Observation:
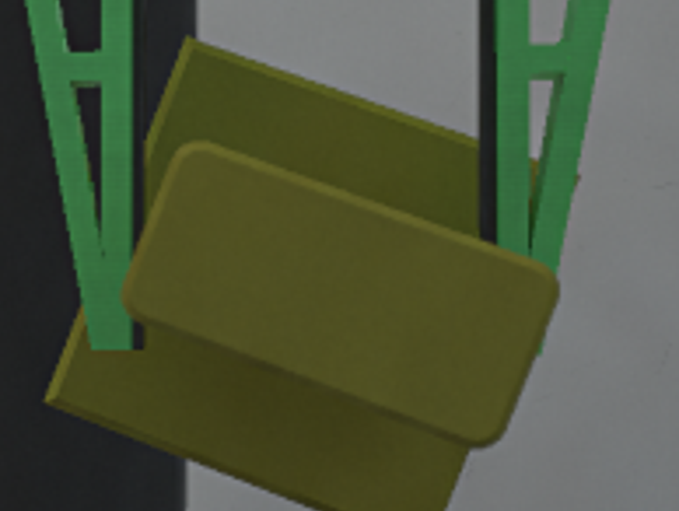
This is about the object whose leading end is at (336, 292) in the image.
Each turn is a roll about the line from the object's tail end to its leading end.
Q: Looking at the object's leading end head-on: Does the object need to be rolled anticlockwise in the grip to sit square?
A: Yes

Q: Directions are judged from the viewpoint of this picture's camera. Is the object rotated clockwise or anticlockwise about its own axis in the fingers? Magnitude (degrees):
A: 21° clockwise

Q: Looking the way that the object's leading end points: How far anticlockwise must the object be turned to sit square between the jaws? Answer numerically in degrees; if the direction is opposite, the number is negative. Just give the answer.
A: -21
